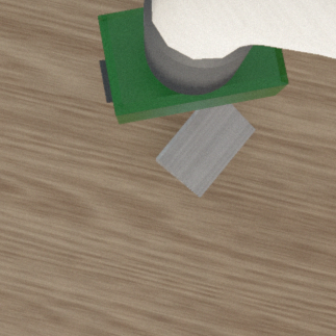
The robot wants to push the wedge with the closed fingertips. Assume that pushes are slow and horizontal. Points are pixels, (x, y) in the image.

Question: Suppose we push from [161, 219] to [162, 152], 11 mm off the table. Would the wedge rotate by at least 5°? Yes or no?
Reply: Yes
